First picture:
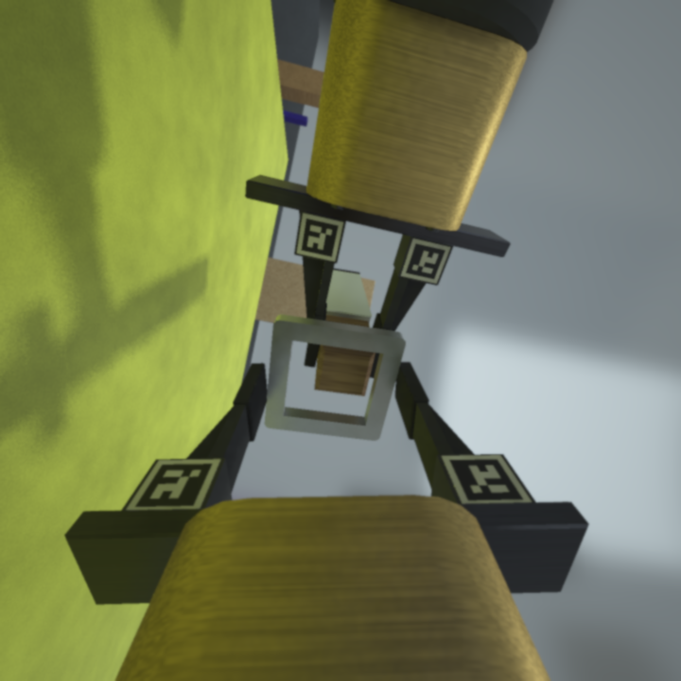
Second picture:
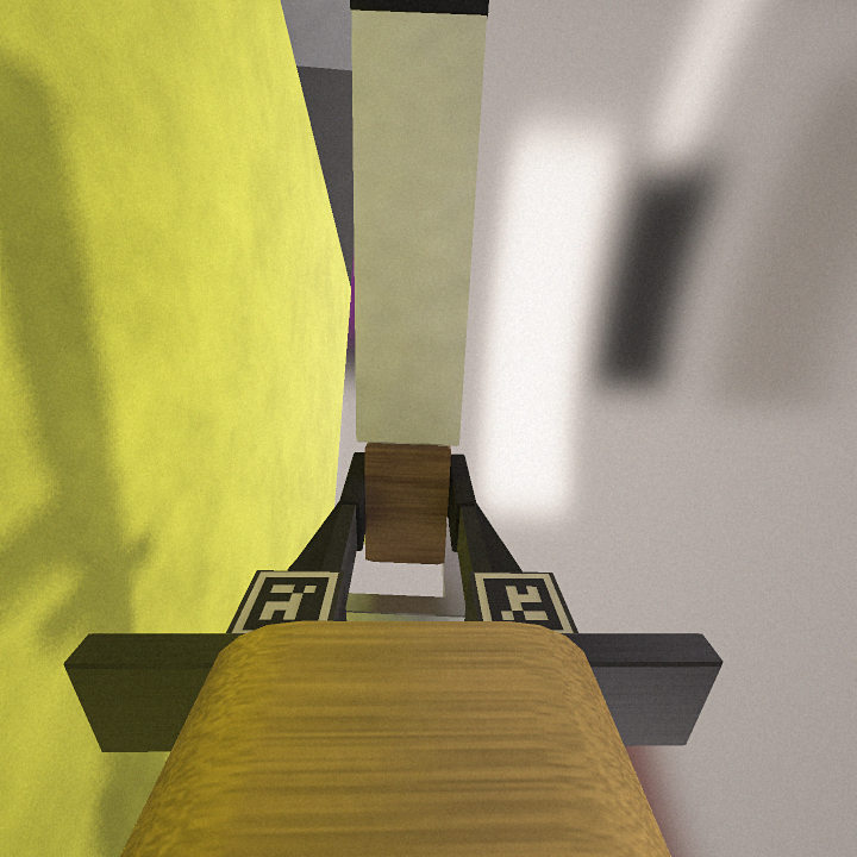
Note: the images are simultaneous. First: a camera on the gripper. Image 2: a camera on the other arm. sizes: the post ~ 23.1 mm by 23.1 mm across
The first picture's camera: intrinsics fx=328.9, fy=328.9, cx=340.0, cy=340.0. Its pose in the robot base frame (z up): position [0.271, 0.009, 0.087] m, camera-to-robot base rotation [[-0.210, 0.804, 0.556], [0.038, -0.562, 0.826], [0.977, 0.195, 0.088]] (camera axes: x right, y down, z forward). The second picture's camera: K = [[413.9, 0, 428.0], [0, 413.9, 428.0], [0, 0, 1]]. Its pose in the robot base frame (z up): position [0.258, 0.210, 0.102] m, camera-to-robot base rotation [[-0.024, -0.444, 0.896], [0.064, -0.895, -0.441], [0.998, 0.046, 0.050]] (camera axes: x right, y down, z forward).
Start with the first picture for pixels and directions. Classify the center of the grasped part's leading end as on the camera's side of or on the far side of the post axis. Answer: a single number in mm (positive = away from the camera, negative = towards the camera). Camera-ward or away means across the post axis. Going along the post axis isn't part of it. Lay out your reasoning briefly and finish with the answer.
The first picture: leading end at (331, 377), post at (344, 373)
The second picture: leading end at (389, 558), post at (407, 545)
Let g be the gap along the axis, d the offset away from the first picture's camera, and s the offset to the right in the first picture
s ≈ -5.4 mm
In the first picture it looks 1.5 mm out along the axis: 0.51 g + 0.86 d + 0.03 s = 1.5
In the second picture it looks 4.2 mm out along the axis: 0.84 g - 0.52 d + 0.12 s = 4.2
Solving: g = 5.1 mm, d = -1.1 mm
Answer: -1.1
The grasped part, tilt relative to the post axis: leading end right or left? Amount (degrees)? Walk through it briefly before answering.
Leading end at (331, 377)
10 mm back along its center line: (331, 391)
If it were straight, that would be at (331, 391)
The difference has a component of 0.0 px right
At about 2.61 px/mm, that's 0.0 / 2.61 = 0.0 mm
Its rear end leans asin(0.0 / 10) = 0° that way
Answer: 0 degrees
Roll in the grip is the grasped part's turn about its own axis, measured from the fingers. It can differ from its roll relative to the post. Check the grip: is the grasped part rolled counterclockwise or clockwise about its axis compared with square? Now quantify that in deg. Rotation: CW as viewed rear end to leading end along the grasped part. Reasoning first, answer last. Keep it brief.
Across its leading end, its midline runs from (271, 369) to (389, 385)
Square in the fingers, that would run from (271, 378) to (391, 377)
So it's rolled about 9° clockwise
Answer: 9 degrees clockwise
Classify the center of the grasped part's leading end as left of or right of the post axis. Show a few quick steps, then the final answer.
Leading end at (331, 377), post at (344, 373)
Gap along the axis ≈ 5.1 mm
Pushed straight on, it lands at (331, 371)
Its miss has a component of 12.7 px left
Scale that way ≈ 2.35 px/mm
Offset = 12.7 / 2.35 = 5.4 mm
Answer: Left
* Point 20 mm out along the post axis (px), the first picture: (345, 401)
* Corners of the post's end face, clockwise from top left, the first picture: (325, 350), (370, 357), (361, 394), (319, 389)
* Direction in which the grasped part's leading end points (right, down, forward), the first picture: [-0.02, -0.42, 0.91]
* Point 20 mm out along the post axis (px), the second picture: (405, 597)
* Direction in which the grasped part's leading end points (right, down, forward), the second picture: [0.04, -0.96, -0.29]
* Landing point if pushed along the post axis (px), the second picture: (390, 544)
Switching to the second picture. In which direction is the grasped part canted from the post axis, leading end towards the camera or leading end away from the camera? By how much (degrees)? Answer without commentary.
0 degrees
